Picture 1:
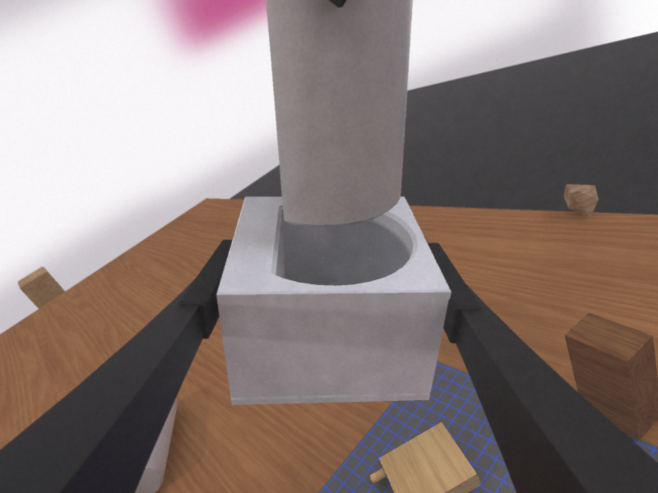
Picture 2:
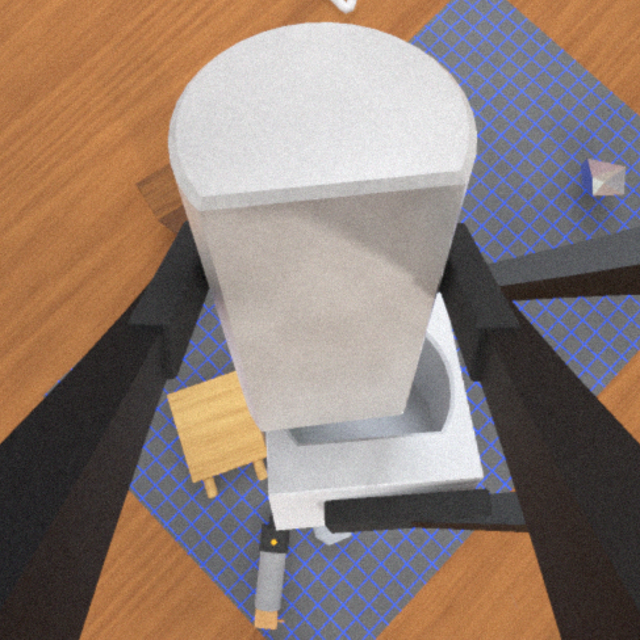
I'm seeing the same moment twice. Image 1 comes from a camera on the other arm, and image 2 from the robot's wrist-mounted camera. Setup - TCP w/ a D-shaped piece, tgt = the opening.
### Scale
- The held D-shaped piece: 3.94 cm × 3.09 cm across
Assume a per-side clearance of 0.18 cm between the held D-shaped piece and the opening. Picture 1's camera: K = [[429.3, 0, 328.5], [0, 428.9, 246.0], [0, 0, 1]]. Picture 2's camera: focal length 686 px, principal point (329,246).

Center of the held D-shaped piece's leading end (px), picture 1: (326,196)
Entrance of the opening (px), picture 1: (329,234)
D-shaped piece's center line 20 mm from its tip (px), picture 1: (324,120)
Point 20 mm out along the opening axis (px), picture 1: (331,160)
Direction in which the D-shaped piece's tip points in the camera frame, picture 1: [0.02, 0.87, 0.49]
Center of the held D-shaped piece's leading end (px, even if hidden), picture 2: (326,378)
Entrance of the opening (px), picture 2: (364,384)
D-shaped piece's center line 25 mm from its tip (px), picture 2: (325,334)
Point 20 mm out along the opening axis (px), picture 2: (368,348)
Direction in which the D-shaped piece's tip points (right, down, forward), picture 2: [0.00, 0.53, 0.85]
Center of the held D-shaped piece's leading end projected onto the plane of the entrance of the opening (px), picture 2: (326,389)
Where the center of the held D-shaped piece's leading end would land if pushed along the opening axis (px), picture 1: (326,218)
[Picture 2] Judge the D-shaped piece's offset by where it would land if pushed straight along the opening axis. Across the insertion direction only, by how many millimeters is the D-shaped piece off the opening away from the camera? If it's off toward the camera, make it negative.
-2.2 mm
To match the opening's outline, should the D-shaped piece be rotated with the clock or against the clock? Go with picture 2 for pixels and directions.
with
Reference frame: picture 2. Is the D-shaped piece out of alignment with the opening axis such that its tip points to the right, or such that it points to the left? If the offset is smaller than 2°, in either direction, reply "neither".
neither
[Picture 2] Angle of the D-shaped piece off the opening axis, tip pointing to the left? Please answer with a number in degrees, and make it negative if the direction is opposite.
-1
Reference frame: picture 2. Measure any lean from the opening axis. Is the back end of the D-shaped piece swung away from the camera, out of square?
No
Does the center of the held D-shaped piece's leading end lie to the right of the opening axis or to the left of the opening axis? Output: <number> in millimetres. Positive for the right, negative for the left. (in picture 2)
-9.2
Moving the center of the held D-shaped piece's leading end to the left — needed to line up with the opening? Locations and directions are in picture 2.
No
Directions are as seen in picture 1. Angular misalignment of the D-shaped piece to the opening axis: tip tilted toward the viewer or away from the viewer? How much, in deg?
1° toward
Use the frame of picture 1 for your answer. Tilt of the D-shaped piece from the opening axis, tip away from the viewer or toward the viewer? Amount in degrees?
1° toward
